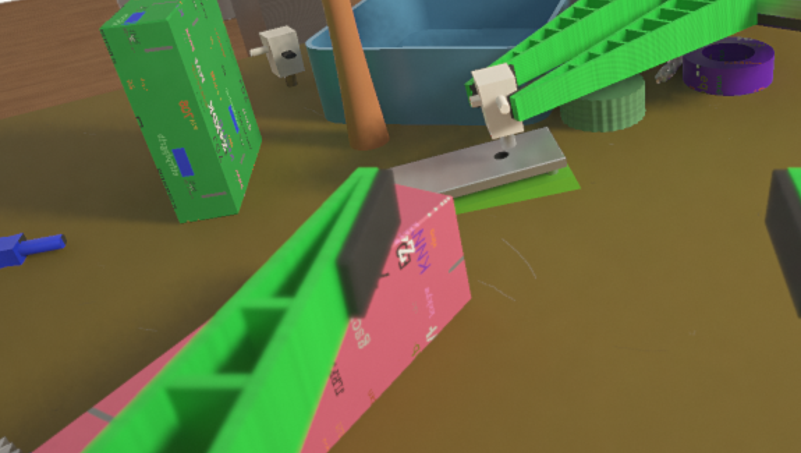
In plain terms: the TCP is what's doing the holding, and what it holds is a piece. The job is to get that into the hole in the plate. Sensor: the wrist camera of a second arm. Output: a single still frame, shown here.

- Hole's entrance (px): (501, 155)
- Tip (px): (508, 145)
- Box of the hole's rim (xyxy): [493, 151, 509, 159]
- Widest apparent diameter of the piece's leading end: 15 px
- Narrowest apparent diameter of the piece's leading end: 7 px
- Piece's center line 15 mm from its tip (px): (500, 110)
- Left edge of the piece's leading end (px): (501, 147)
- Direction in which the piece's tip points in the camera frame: [0.14, 0.84, 0.53]
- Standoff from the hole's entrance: 5.8 mm
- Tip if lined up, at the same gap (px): (498, 142)
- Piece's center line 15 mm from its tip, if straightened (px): (500, 110)
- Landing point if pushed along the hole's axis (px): (511, 158)
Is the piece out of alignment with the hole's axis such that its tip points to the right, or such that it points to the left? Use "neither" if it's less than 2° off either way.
neither
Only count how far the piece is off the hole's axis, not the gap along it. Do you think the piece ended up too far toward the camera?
Yes
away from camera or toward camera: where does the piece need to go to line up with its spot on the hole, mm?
away from camera, 4.3 mm
